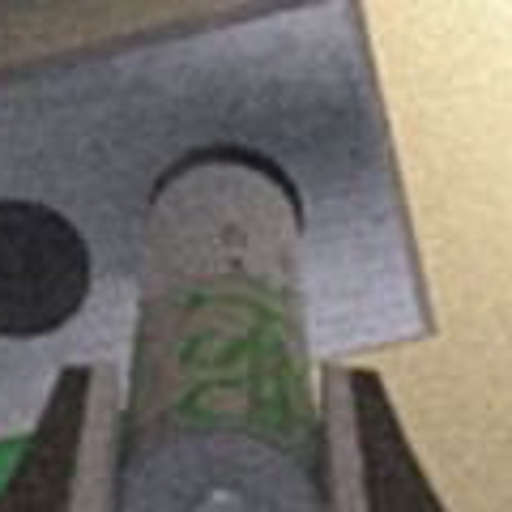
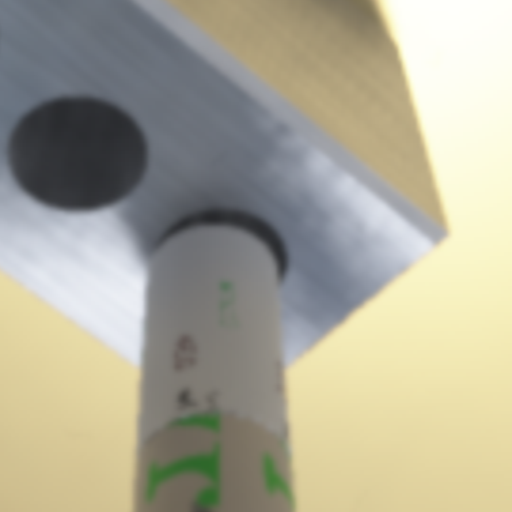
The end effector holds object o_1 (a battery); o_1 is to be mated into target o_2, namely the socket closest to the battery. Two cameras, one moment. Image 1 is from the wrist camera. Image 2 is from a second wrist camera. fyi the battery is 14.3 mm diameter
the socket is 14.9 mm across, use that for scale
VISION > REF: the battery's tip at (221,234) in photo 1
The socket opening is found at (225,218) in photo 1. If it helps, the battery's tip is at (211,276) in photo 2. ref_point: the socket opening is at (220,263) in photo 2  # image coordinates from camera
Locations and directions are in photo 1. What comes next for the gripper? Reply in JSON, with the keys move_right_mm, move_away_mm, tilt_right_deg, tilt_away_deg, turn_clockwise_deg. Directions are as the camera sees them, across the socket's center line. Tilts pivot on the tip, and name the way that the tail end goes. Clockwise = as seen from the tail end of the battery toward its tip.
{"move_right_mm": 0.3, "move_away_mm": -1.0, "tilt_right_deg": 0, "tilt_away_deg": 0, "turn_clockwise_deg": 0}
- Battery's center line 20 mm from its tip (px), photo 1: (220,325)
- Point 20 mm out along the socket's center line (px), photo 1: (225,305)
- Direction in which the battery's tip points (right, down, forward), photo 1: [0.01, -0.44, 0.90]
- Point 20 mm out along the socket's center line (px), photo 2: (223,408)
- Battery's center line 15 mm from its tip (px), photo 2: (212,383)
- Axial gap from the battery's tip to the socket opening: 2 mm
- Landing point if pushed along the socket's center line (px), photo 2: (211,265)
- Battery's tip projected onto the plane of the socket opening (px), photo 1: (221,227)
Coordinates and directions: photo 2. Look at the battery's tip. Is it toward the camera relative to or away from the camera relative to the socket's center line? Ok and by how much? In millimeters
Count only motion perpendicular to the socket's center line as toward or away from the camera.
0 mm
